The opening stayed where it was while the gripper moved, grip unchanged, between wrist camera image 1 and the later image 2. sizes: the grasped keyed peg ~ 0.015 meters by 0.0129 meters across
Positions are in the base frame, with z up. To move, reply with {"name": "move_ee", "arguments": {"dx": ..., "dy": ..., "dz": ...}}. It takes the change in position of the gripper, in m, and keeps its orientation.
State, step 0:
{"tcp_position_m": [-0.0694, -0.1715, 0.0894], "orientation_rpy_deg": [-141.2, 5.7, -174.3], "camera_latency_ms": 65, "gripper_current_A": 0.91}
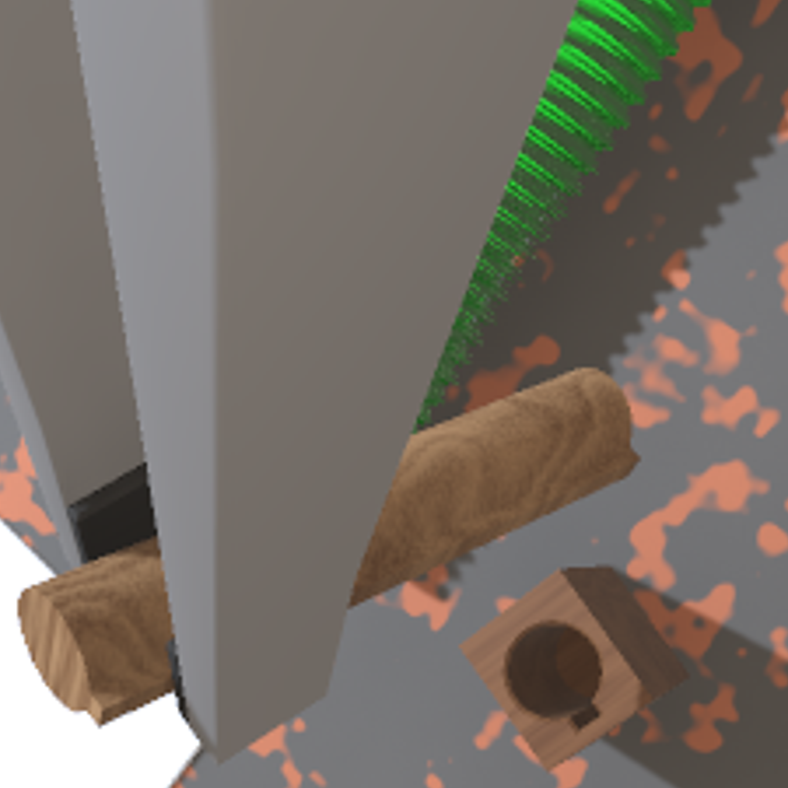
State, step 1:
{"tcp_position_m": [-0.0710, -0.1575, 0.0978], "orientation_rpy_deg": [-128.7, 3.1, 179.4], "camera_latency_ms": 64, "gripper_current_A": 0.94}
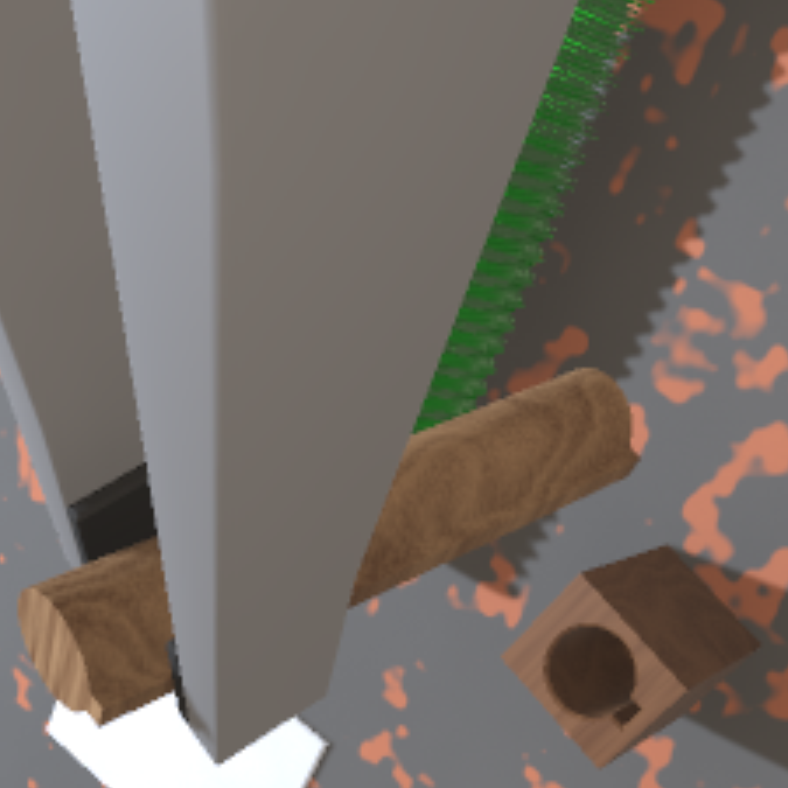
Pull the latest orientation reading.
[-128.7, 3.1, 179.4]

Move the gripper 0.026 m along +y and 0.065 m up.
{"name": "move_ee", "arguments": {"dx": 0.0000, "dy": 0.0260, "dz": 0.0650}}

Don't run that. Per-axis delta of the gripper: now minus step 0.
[-0.0016, 0.0140, 0.0084]

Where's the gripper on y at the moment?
-0.1575 m

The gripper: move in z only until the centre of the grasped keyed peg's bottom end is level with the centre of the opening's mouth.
{"name": "move_ee", "arguments": {"dx": 0.0000, "dy": 0.0000, "dz": -0.0078}}
